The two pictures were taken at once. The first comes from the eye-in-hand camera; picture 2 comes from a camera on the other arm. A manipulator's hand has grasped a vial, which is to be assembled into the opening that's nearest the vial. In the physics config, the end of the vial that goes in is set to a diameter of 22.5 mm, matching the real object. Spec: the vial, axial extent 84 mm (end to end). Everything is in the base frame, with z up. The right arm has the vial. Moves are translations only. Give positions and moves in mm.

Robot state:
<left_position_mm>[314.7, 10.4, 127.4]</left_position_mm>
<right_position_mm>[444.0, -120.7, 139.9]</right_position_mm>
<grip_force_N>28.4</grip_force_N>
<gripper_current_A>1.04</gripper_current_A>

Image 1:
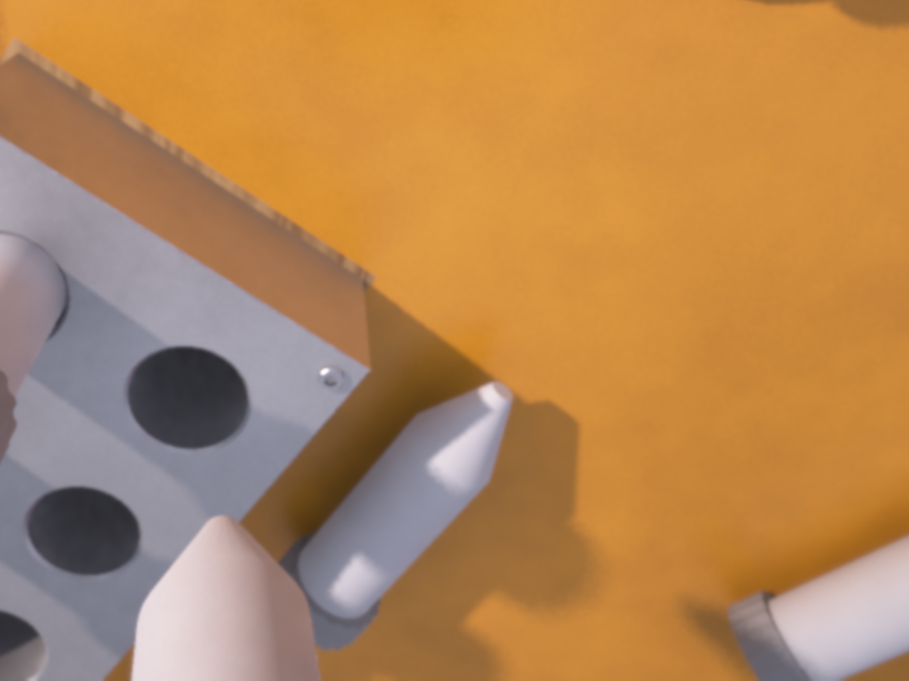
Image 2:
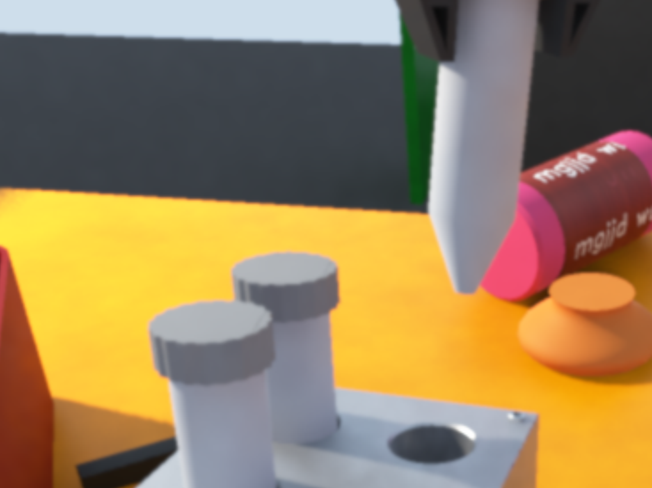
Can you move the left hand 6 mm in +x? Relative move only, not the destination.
[6.0, 0.0, 0.0]
